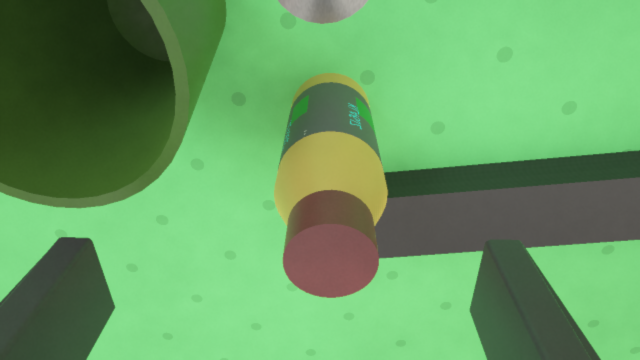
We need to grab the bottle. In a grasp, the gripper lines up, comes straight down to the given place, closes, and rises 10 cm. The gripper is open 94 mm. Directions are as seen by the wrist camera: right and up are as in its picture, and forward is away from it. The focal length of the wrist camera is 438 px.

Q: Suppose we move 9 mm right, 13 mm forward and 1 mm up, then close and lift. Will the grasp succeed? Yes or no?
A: No
